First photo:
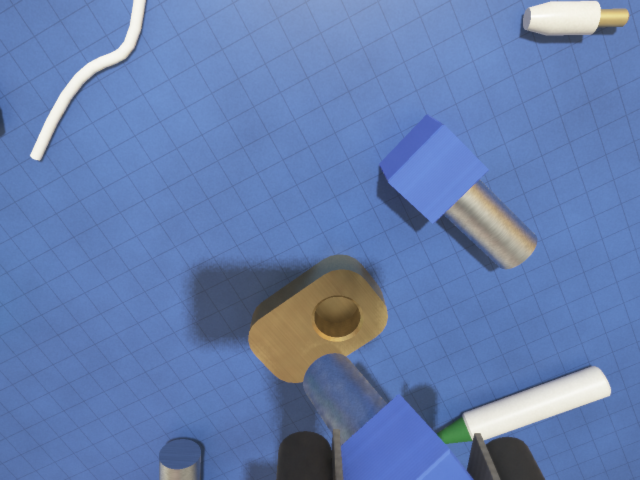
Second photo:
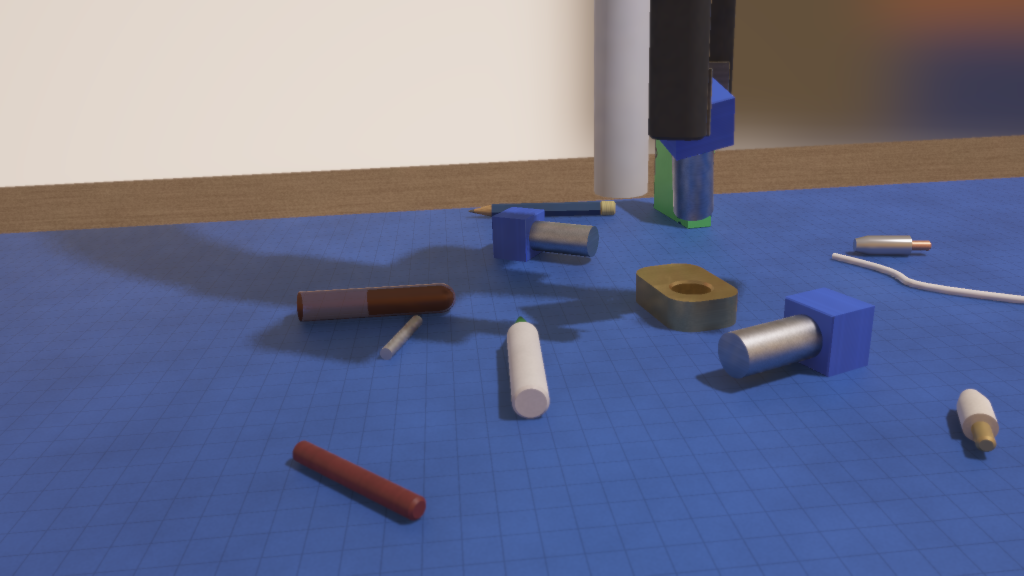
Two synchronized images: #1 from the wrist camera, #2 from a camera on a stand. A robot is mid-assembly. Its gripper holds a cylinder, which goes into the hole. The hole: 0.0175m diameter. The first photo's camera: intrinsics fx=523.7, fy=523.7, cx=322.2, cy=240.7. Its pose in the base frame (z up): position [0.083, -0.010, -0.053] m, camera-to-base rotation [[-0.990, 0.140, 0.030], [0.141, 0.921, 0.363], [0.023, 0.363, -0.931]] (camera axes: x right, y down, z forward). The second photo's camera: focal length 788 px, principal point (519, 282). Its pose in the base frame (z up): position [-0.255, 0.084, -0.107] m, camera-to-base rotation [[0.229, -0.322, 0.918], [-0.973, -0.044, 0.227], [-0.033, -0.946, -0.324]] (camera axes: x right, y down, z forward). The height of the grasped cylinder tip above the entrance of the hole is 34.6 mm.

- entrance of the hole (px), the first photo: (337, 318)
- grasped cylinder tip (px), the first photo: (328, 377)
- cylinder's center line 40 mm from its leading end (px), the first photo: (393, 464)
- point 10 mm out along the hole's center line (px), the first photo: (338, 332)
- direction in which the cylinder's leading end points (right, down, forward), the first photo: [-0.39, -0.32, 0.86]
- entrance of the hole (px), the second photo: (691, 287)
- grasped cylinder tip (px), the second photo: (693, 209)
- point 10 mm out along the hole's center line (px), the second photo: (692, 266)
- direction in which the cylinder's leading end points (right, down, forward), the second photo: [0.15, 0.76, 0.63]
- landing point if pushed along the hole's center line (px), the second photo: (690, 283)
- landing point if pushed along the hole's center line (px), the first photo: (325, 321)

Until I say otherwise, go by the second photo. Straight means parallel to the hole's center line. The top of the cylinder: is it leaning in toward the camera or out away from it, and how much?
In toward the camera, 22 degrees

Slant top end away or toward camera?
away

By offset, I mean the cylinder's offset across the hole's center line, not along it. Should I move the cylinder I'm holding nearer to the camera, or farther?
I should move it nearer.

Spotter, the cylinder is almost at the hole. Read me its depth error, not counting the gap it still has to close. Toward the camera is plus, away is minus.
-5 mm

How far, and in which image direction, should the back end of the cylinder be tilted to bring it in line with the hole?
2° to the right

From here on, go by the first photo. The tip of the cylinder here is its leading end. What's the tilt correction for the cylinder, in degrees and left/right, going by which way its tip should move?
22° right

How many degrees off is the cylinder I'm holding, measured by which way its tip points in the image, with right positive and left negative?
-22°
